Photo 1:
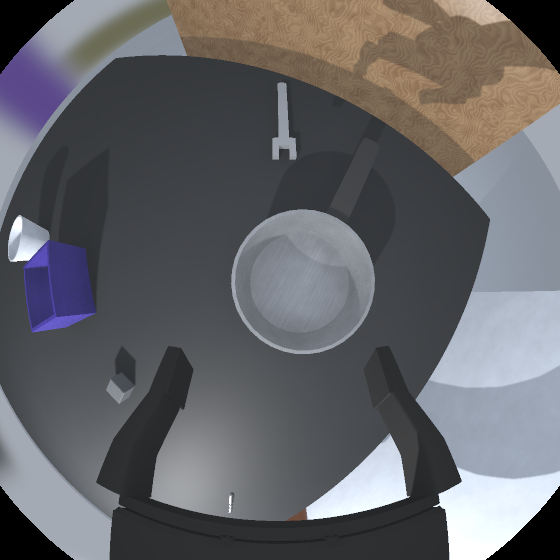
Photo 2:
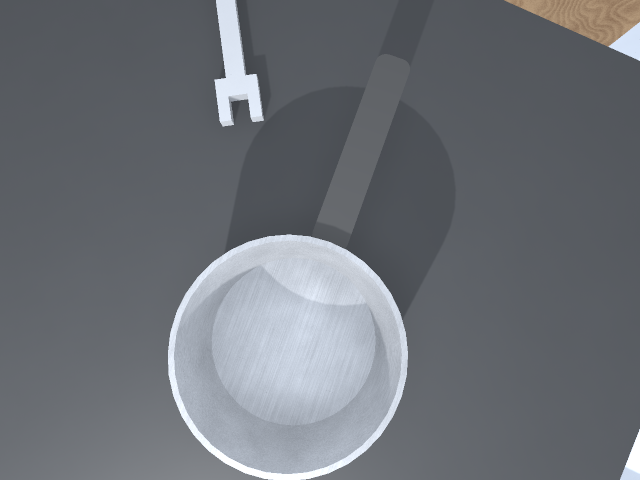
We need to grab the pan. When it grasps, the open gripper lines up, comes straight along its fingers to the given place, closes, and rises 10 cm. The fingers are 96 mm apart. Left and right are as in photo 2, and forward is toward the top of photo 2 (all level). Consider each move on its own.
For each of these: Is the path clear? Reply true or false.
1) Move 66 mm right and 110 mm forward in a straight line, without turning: true
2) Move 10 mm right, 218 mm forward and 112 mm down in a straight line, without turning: false
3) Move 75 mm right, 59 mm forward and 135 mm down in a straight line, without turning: false
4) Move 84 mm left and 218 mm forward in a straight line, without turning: true
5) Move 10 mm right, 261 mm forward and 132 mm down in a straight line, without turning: false
